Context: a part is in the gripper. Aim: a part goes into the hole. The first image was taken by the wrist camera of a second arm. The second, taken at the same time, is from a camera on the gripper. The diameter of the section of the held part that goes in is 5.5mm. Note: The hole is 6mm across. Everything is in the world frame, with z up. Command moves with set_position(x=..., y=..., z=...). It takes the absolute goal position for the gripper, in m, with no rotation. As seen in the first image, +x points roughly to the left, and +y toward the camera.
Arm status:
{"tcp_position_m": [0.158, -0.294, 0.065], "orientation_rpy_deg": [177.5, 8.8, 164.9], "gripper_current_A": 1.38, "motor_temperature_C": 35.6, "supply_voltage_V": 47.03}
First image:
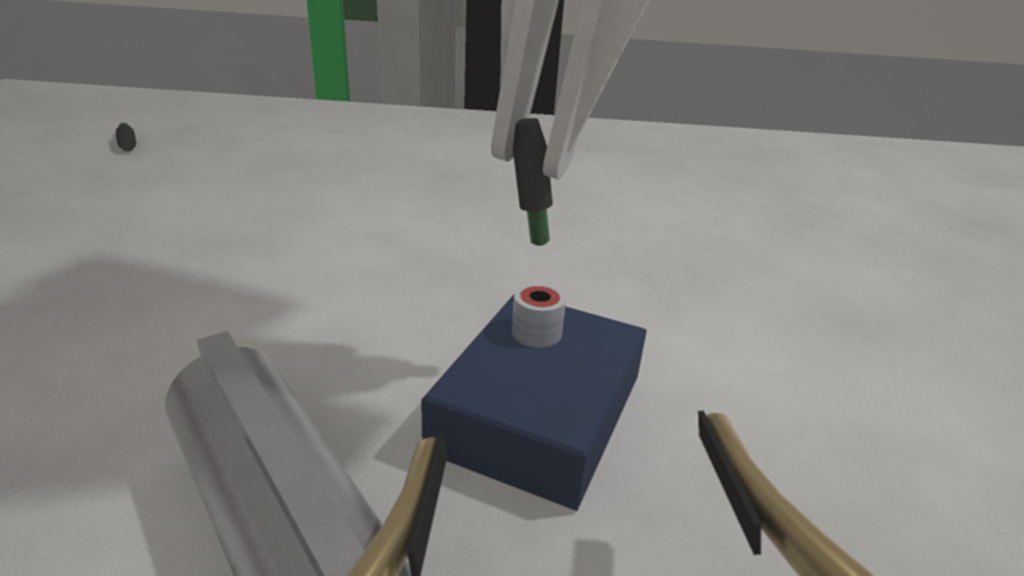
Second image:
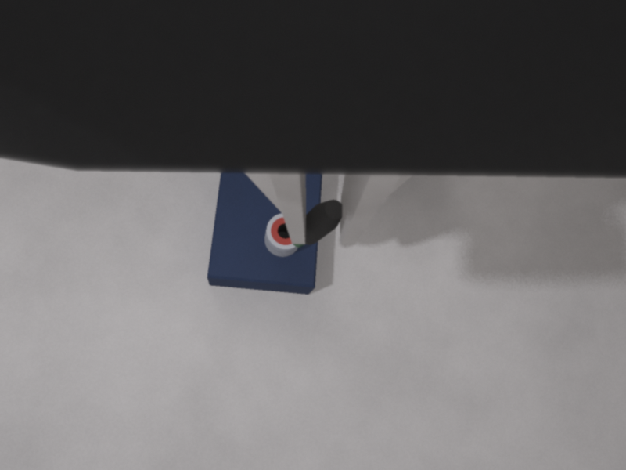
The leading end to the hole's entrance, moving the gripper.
set_position(x=0.157, y=-0.287, z=0.053)
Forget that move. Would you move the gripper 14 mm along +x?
set_position(x=0.172, y=-0.294, z=0.065)
